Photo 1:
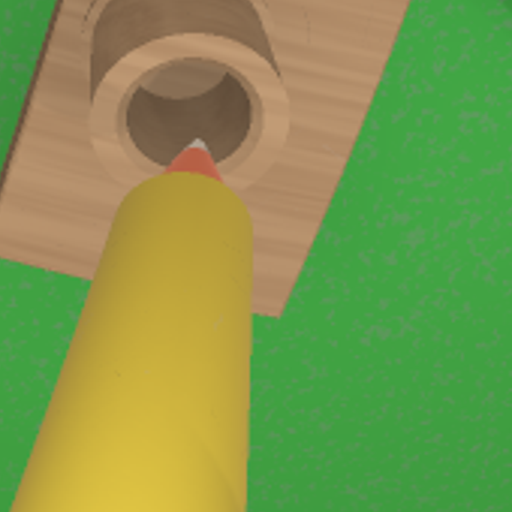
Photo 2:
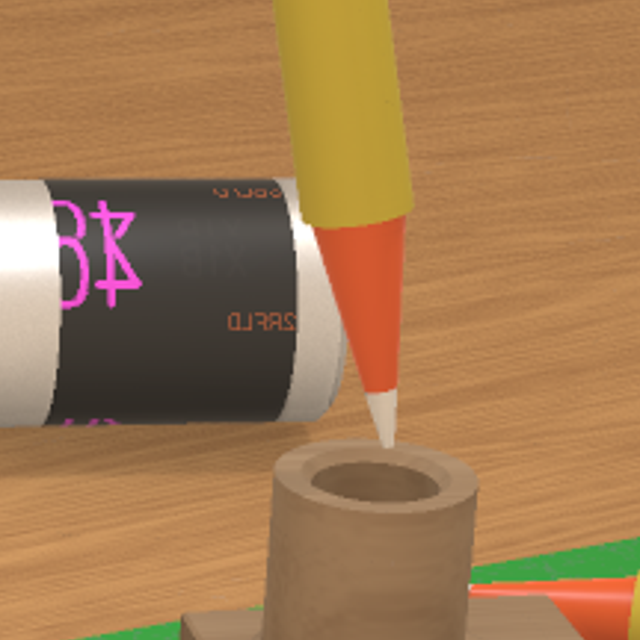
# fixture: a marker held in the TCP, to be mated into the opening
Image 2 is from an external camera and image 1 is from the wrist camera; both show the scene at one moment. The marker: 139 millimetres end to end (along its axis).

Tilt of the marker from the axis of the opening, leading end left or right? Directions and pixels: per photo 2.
right

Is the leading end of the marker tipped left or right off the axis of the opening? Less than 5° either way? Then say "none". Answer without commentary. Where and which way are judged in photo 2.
right

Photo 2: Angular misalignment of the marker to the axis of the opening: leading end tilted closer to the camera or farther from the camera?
closer

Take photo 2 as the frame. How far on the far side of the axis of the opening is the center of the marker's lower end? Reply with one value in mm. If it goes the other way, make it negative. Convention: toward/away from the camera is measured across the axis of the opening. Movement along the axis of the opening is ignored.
-1
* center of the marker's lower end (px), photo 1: (197, 144)
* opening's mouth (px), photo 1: (190, 122)
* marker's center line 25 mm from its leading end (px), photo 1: (188, 198)
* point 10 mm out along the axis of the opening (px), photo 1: (194, 150)
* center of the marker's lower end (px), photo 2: (388, 446)
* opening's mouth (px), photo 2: (376, 474)
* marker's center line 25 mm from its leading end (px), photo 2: (368, 294)
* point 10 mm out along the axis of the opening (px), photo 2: (381, 415)
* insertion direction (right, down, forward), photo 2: [-0.08, 0.97, 0.21]
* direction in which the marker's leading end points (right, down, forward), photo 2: [0.12, 0.98, 0.14]
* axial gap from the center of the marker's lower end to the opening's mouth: 5 mm
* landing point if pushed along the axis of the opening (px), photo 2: (385, 477)
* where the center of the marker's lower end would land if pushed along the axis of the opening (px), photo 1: (195, 129)
